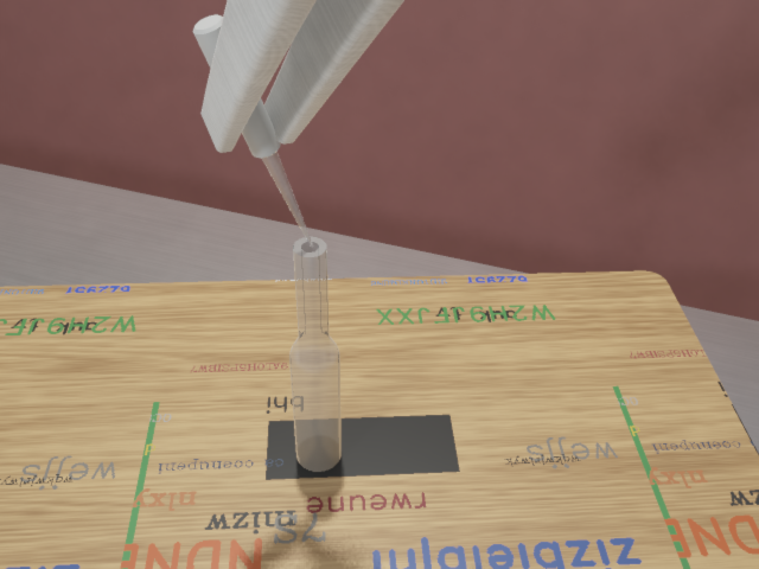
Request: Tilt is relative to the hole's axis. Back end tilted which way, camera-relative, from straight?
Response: Toward the camera.
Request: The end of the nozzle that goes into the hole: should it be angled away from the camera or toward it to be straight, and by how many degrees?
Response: Toward the camera, 2°
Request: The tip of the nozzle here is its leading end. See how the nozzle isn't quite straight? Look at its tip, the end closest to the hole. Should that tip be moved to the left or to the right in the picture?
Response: Left
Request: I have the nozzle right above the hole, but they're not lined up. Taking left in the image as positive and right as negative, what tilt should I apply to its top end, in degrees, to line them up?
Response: -18°
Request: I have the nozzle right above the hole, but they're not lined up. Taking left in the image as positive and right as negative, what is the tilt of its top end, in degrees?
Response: 18°
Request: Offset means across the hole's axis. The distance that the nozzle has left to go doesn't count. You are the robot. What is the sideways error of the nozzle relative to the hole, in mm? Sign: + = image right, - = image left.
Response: +0.8 mm
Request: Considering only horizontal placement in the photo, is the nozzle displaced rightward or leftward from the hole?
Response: It's displaced rightward.
